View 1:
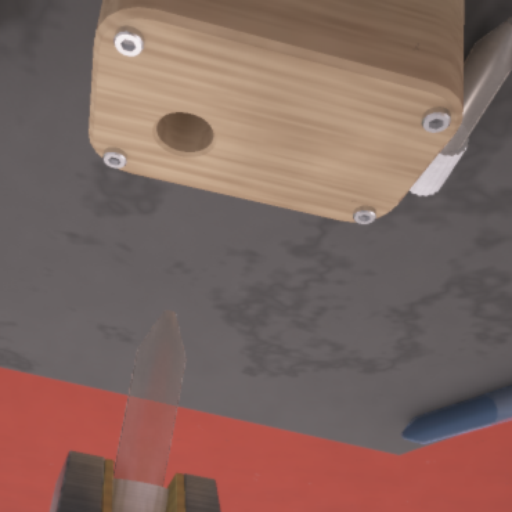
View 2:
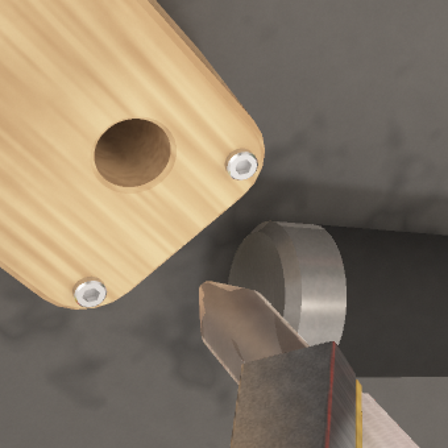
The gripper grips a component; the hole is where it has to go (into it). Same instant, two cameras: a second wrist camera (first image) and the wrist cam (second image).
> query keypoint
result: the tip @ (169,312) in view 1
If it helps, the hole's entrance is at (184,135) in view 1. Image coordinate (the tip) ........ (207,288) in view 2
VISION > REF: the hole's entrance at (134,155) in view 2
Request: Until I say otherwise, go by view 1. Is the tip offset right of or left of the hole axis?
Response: right
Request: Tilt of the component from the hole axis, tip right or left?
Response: right
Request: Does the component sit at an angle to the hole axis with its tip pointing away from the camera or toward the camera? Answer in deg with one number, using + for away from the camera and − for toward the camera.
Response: -6.6
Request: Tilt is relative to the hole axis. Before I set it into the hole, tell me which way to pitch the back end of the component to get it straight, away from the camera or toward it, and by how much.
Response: Toward the camera by 6.6°
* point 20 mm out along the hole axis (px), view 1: (170,230)
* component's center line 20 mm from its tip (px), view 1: (147,428)
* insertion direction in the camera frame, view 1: [0.12, -0.95, 0.30]
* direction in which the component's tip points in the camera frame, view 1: [0.17, -0.97, 0.19]
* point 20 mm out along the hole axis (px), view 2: (177,230)
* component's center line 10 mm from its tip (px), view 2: (245,333)
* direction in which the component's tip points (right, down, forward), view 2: [-0.56, -0.50, 0.66]
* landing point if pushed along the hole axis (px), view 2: (124,146)
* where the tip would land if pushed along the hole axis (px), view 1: (195,138)
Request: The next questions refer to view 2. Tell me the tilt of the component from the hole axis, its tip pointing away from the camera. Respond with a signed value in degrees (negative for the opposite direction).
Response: 0.1
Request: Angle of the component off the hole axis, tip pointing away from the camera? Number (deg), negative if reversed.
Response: 0.1
